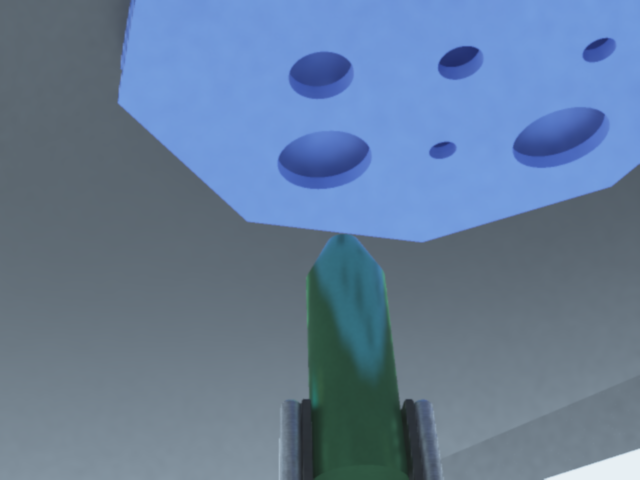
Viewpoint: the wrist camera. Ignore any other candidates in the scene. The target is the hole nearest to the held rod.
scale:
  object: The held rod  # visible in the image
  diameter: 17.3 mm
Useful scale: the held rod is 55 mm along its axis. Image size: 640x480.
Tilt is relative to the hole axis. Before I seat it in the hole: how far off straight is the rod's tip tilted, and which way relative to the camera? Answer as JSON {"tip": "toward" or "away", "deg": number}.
{"tip": "away", "deg": 10}

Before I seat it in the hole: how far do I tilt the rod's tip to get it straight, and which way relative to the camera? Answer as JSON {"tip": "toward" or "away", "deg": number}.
{"tip": "toward", "deg": 10}

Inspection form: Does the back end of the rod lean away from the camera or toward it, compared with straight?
The back end leans 10° toward the camera.

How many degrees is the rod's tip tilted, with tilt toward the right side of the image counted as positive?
2°

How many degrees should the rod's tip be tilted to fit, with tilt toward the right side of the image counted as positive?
-2°

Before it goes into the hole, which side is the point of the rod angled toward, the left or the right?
It's angled toward the right.
